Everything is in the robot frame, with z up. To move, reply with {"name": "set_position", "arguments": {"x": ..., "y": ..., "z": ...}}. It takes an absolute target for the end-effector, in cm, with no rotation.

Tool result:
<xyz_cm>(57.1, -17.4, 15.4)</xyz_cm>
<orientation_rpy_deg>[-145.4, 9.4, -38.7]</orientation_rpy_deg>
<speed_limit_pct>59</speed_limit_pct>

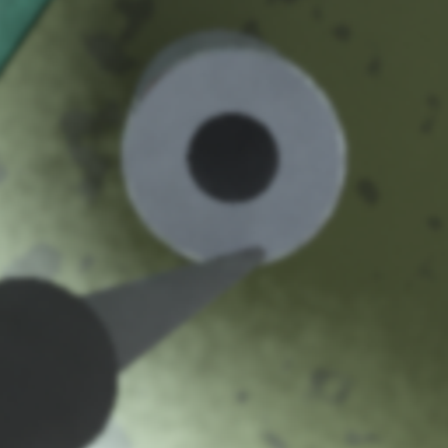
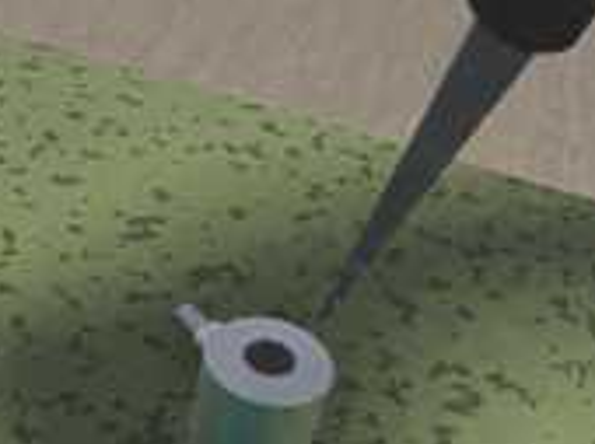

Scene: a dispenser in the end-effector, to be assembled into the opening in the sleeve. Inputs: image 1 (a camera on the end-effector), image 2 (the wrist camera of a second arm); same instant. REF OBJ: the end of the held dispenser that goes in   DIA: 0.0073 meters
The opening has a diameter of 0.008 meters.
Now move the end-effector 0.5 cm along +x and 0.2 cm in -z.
{"name": "set_position", "arguments": {"x": 57.6, "y": -17.4, "z": 15.2}}
